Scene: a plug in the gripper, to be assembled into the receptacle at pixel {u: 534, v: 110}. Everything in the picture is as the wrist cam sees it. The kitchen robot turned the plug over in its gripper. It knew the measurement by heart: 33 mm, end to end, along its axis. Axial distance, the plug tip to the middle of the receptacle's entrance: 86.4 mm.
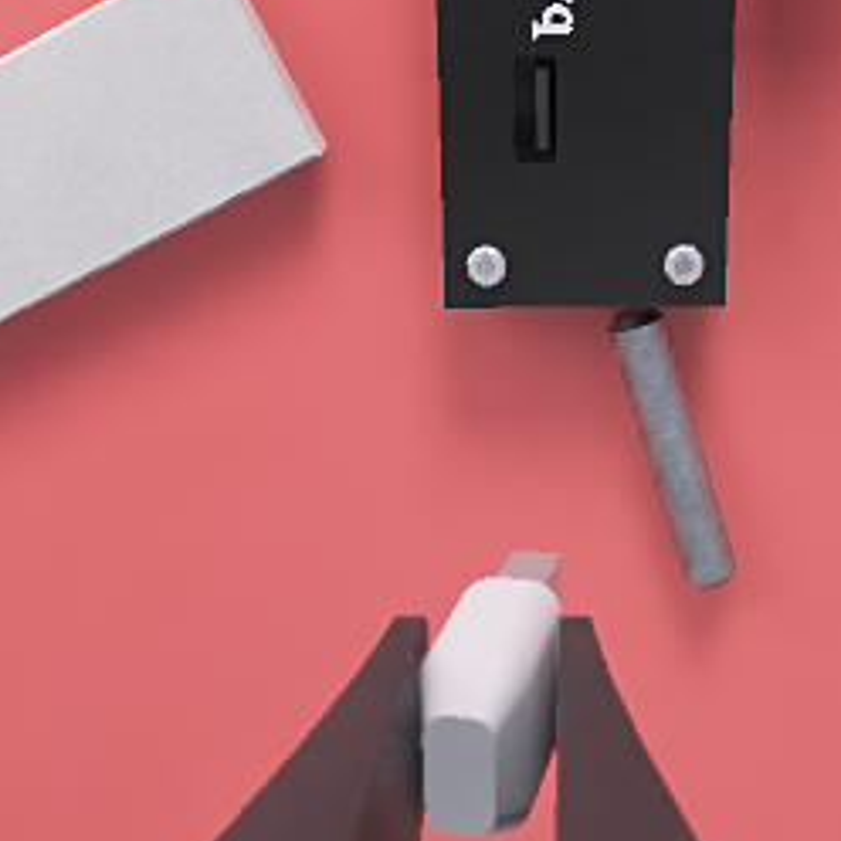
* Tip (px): (537,614)
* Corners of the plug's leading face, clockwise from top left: (511,549), (561,552), (561,677), (513,674)
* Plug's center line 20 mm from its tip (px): (494,703)
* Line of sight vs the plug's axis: 23.4°
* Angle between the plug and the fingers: 9.1°
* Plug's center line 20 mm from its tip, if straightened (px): (538,711)
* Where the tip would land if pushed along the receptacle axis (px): (533,355)
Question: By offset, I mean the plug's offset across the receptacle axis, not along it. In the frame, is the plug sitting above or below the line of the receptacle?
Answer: Below
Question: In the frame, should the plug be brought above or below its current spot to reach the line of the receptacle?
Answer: Above
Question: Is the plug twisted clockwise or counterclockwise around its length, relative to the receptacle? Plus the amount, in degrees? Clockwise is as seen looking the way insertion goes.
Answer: 0.0°
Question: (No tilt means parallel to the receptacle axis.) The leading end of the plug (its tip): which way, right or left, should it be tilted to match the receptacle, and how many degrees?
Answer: Left, 10.2°
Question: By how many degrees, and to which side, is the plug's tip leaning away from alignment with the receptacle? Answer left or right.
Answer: 10.2 degrees, right
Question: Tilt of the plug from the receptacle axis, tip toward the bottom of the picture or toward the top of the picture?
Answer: Down
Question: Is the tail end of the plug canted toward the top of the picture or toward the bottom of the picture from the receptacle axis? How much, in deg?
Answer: 1.7° up
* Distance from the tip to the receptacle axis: 31.1 mm
